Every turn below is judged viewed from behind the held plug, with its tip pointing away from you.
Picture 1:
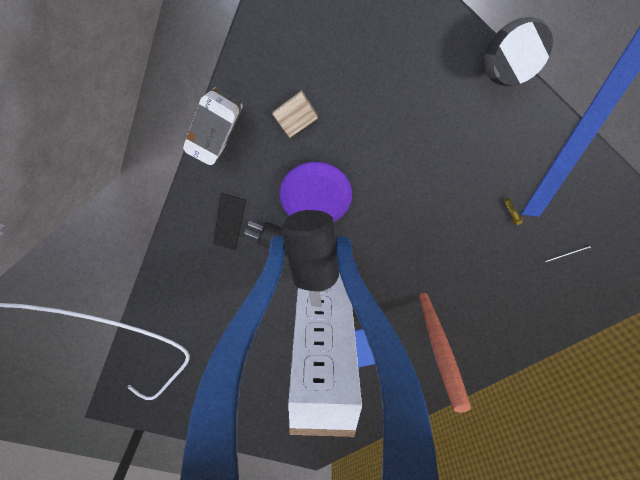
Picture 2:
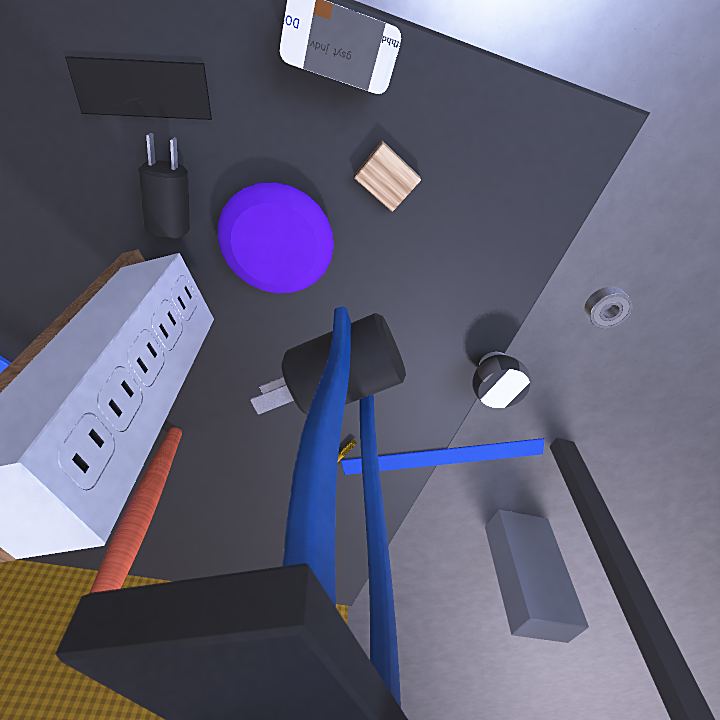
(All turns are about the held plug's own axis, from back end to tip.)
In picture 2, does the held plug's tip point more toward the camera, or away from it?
away
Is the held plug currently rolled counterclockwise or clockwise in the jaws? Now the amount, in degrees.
20.9 degrees clockwise
